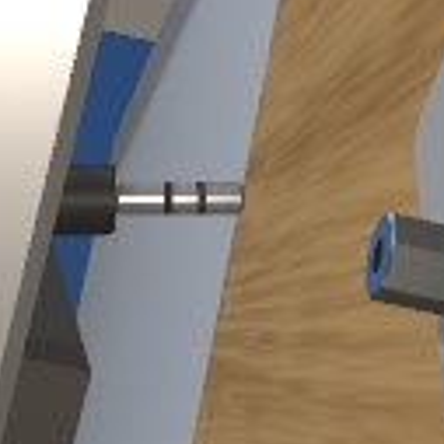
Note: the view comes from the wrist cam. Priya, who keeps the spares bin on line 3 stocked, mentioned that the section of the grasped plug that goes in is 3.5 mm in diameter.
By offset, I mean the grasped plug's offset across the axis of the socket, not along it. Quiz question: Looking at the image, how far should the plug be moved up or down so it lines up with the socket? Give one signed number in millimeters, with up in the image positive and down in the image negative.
-3 mm
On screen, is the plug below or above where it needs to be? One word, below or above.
above
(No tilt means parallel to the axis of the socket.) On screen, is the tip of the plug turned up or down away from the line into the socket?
up
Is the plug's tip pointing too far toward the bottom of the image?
No
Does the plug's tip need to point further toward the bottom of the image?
Yes
